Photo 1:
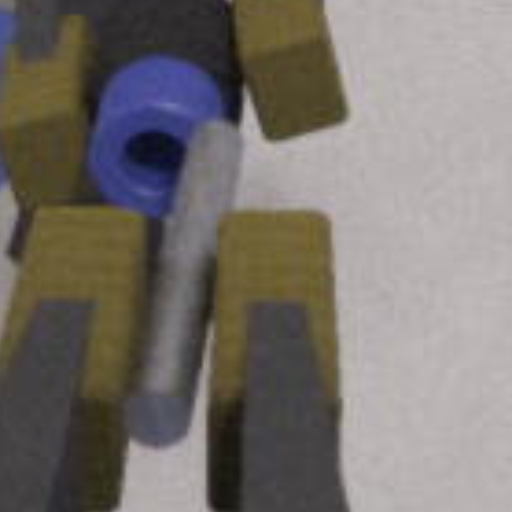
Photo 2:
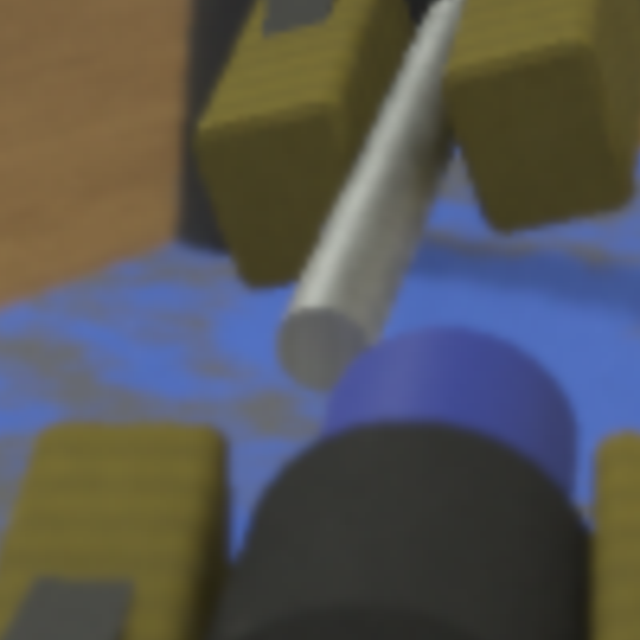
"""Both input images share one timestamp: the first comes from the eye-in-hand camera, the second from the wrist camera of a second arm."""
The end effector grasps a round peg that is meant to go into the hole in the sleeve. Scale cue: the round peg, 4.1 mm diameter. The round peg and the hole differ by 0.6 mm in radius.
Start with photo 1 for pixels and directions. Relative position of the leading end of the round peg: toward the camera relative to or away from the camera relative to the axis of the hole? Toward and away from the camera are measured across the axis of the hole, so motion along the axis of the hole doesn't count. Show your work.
Photo 1: tip at [217, 144], hole at [154, 162]
Photo 2: tip at [322, 350], hole at [453, 435]
Let g be the gap along the axis, d the offset away from photo 1's camera, and s the offset to the right in photo 1
s ≈ 4.6 mm
In photo 1 it looks -2.1 mm out along the axis: 0.49 g + 0.87 d - 0.03 s = -2.1
In photo 2 it looks 2.2 mm out along the axis: 0.52 g - 0.7 d - 0.49 s = 2.2
Solving: g = 3.1 mm, d = -4.0 mm
=> Toward
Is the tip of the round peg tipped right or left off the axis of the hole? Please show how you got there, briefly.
Tip at [217, 144]
30 mm back along its center line: [163, 383]
If it were straight, that would be at [193, 384]
The difference has a component of 29.7 px left
At about 16.87 px/mm, that's 29.7 / 16.87 = 1.8 mm
Its back end leans asin(1.8 / 30) = 3° that way, so its tip points right
=> Right
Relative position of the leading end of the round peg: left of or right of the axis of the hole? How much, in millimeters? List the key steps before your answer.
Tip at [217, 144], hole at [154, 162]
Gap along the axis ≈ 3.1 mm
Pushed straight in, it lands at [218, 124]
Its miss has a component of 59.2 px right
Scale that way ≈ 12.8 px/mm
Offset = 59.2 / 12.8 = 4.6 mm
=> Right, 4.6 mm
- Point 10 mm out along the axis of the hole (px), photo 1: [142, 229]
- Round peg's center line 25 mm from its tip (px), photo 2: [432, 98]
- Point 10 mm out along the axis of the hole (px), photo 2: [480, 317]
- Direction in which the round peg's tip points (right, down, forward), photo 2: [-0.15, 0.38, -0.91]
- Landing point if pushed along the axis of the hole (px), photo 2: [309, 388]
